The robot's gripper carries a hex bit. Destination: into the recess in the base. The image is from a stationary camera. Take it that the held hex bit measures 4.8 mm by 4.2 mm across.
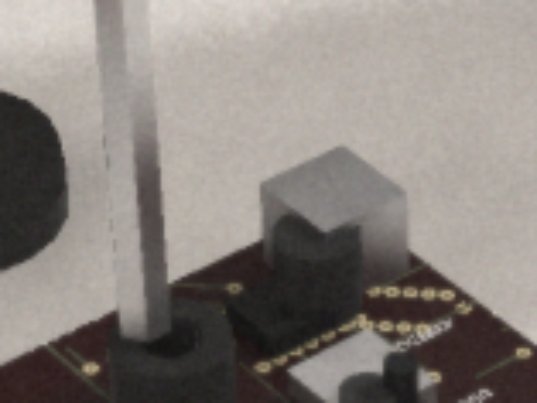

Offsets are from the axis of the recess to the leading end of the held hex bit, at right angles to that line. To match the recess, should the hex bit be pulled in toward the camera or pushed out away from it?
Pulled in

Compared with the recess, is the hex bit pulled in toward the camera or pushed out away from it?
Pushed out

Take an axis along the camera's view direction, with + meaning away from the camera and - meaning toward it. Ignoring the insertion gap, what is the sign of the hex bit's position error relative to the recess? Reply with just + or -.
+

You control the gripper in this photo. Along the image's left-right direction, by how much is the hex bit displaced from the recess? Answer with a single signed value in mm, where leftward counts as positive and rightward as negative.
+2.0 mm
